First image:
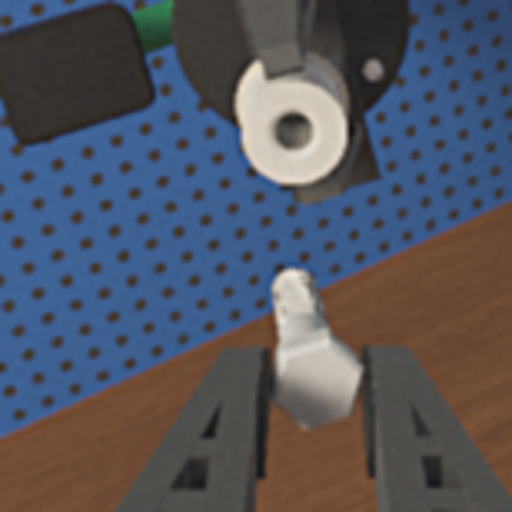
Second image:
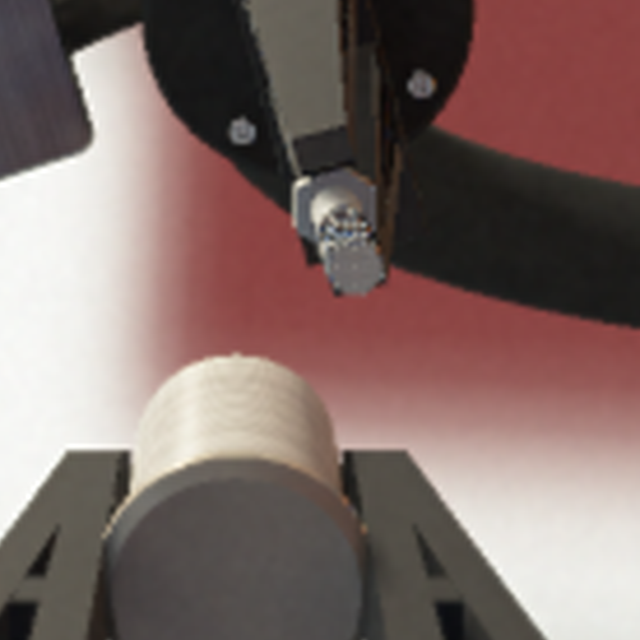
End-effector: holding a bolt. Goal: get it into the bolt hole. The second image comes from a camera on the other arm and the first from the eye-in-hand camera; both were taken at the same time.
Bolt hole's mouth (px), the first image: x=294, y=133
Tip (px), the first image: x=294, y=290
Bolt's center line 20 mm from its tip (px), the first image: x=306, y=341
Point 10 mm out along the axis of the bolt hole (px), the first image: x=295, y=147
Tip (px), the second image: x=355, y=268
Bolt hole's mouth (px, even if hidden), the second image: x=236, y=450
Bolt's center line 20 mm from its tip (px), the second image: x=342, y=228
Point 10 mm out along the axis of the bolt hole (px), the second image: x=236, y=406
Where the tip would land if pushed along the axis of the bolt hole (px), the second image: x=385, y=406
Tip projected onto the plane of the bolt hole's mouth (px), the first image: x=291, y=210
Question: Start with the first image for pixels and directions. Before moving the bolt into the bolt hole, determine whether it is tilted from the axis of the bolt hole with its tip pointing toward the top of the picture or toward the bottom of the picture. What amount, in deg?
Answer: 1.7 deg down
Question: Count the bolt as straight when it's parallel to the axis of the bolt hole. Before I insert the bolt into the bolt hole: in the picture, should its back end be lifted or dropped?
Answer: Dropped
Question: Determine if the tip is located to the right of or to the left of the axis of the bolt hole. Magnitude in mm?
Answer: 0.5 mm left
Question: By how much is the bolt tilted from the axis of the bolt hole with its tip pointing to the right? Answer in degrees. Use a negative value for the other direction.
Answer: -3.4
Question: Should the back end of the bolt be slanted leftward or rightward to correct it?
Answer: It should be slanted leftward.
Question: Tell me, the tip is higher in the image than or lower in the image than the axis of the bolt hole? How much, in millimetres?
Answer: 12.9 mm lower
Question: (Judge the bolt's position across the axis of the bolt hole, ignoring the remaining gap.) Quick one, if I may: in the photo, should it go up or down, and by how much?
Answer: Up, 12.9 mm
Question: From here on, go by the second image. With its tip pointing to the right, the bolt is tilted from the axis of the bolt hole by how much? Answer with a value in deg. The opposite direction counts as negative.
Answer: 1.2
